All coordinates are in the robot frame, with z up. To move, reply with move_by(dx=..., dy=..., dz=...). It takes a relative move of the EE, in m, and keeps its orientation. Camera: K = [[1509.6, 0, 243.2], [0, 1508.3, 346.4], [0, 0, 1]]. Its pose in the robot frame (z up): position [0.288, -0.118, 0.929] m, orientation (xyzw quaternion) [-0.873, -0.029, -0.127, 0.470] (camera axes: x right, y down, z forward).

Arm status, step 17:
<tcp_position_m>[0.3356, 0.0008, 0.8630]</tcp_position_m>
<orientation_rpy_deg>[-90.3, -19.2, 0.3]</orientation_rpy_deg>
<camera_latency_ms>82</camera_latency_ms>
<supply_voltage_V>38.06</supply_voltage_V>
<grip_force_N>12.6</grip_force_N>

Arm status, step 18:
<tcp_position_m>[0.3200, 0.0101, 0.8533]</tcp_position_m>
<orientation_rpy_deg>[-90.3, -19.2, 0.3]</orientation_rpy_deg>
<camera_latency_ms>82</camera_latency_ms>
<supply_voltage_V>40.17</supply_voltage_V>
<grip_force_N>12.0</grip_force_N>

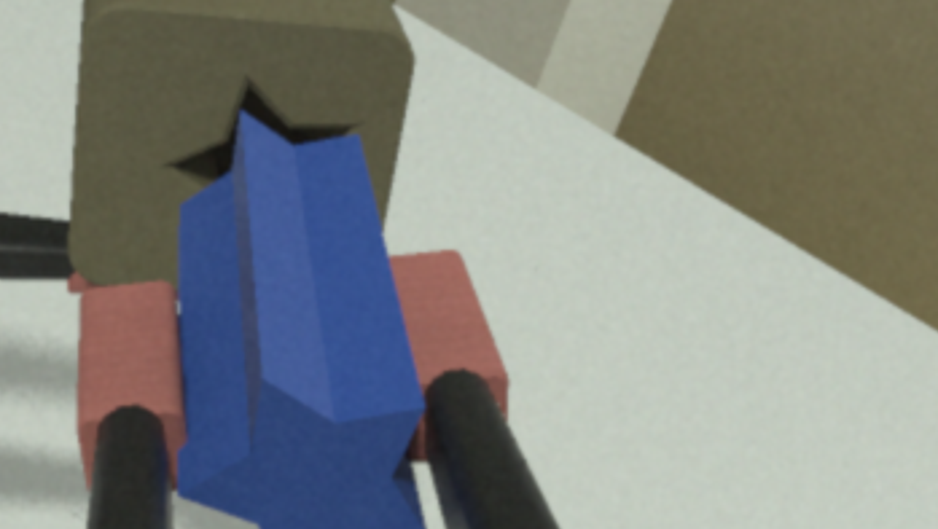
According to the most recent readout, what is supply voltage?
40.17 V
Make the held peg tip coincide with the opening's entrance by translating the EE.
move_by(dx=0.0003, dy=0.0115, dz=-0.0034)
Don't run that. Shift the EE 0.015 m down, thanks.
move_by(dx=0.0000, dy=0.0000, dz=-0.0150)
